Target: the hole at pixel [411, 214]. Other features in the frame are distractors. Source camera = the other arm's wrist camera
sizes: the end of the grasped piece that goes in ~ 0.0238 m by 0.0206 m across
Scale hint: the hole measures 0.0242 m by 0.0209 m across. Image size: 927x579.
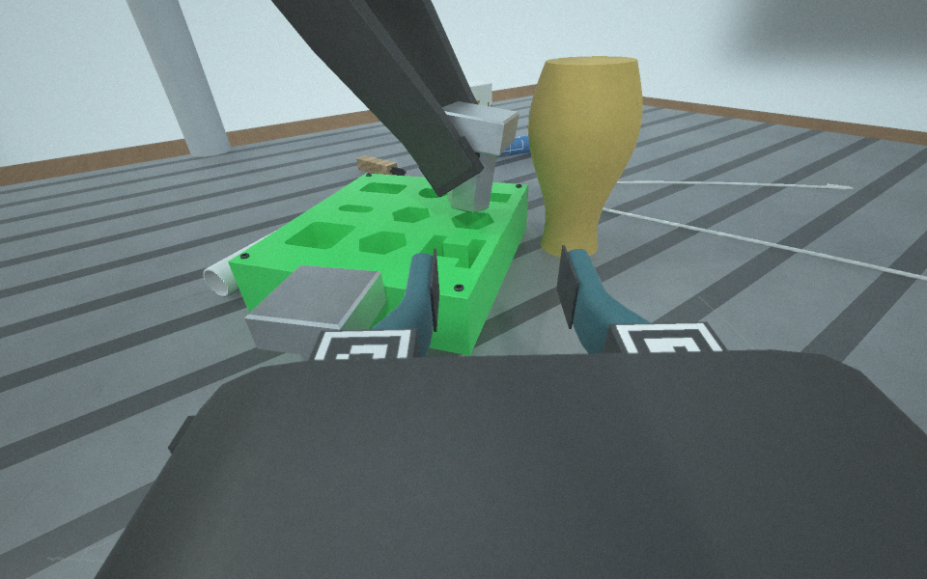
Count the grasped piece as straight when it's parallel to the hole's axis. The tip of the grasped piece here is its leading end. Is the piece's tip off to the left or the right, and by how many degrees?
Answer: The left, 8.4°

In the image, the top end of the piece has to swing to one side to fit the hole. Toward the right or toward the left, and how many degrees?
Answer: Toward the left, 8.4°

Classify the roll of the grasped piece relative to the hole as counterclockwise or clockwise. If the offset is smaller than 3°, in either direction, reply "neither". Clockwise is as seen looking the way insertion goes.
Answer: neither

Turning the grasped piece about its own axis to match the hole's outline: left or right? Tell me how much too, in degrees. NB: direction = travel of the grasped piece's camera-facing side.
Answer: 0.2° right

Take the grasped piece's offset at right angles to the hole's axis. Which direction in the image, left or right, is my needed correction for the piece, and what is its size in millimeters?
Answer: Left, 31 mm

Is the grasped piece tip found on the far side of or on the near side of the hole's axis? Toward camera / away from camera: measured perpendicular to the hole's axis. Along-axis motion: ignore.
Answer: Near side

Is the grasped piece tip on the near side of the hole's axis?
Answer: Yes
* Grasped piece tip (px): (467, 205)
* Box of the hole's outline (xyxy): [392, 206, 430, 222]
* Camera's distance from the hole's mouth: 23.9 cm
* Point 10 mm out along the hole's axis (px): (409, 197)
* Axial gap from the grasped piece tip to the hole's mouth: 8 mm
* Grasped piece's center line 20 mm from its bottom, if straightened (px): (466, 168)
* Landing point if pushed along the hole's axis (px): (468, 219)
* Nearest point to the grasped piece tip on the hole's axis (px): (410, 200)
